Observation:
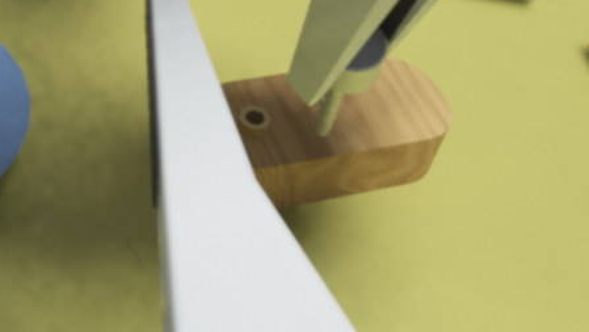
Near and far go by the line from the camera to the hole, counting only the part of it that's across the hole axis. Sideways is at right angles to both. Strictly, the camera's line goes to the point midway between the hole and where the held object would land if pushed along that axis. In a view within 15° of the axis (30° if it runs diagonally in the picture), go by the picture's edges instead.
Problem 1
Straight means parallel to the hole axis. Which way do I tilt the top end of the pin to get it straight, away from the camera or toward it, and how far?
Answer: Away from the camera, 12 degrees
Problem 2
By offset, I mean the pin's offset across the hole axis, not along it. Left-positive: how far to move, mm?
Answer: 17 mm
